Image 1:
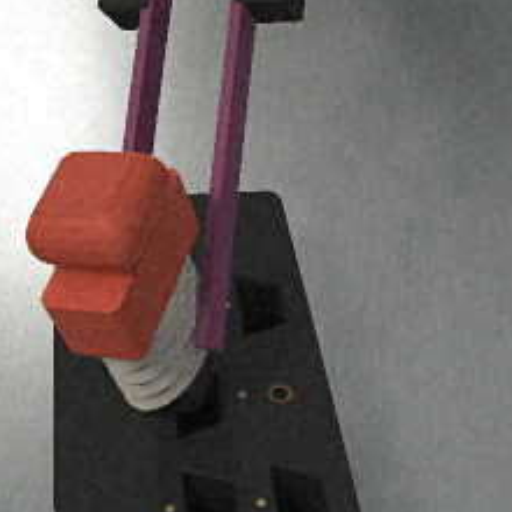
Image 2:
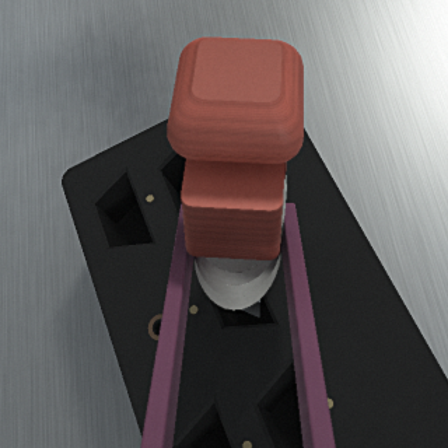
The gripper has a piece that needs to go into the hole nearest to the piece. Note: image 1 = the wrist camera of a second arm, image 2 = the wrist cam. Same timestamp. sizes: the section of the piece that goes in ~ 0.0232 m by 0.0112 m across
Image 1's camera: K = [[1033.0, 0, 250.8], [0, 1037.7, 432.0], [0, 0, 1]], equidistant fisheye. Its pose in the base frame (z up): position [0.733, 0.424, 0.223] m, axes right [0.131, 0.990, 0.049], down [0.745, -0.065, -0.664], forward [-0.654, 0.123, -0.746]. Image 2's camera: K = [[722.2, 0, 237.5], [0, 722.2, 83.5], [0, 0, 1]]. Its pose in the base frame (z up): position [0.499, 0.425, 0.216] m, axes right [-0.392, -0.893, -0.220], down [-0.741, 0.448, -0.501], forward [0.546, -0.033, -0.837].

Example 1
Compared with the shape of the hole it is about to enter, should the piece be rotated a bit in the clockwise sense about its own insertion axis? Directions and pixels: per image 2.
No

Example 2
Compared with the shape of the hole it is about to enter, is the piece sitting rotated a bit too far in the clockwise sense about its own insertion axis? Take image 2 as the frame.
Yes

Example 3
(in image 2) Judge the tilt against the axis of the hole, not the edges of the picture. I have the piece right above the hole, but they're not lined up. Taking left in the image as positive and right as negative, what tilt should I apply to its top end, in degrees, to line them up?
12°

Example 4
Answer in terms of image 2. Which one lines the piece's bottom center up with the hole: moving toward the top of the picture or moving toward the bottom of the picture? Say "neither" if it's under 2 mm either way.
neither

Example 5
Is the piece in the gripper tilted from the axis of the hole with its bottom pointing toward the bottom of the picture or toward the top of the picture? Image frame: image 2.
Down
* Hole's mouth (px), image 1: [197, 398]
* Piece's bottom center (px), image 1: [188, 389]
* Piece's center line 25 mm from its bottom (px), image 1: [158, 328]
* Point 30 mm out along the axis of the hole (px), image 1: [199, 306]
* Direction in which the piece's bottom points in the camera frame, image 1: [0.23, 0.51, 0.83]
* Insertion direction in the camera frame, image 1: [-0.05, 0.66, 0.75]
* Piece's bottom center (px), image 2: [238, 280]
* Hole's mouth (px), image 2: [233, 289]
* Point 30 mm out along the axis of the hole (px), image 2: [202, 252]
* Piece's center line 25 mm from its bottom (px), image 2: [238, 222]
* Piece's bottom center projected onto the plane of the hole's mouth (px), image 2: [241, 284]
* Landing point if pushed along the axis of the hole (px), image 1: [188, 399]

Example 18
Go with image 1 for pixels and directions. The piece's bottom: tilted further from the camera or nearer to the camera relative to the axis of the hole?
Further

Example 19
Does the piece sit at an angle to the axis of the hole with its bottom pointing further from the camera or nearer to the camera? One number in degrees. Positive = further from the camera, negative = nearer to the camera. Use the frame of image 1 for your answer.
+10

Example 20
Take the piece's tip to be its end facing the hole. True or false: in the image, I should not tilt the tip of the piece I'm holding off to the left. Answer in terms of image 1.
False

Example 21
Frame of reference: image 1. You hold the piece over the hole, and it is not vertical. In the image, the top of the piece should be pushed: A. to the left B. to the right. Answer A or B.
B
